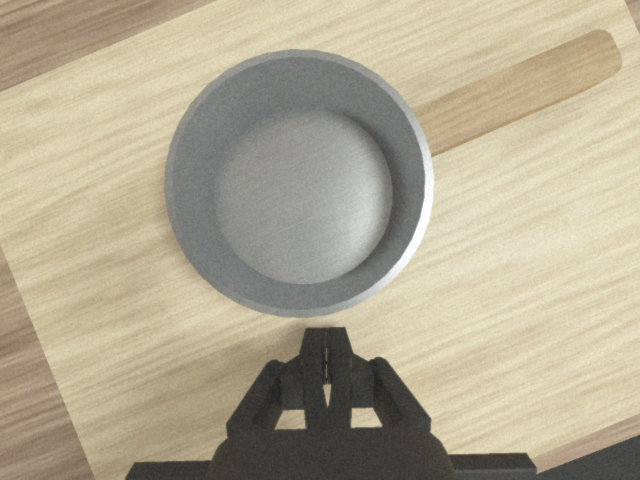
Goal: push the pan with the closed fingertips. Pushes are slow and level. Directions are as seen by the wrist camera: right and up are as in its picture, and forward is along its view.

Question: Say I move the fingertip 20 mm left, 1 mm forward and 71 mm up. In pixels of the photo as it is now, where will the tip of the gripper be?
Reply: (288, 207)

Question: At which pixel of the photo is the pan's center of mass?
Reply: (317, 185)

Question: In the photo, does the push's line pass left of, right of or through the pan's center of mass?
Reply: Left of it

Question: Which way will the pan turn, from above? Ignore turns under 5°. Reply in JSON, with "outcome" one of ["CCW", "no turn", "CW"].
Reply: {"outcome": "CW"}
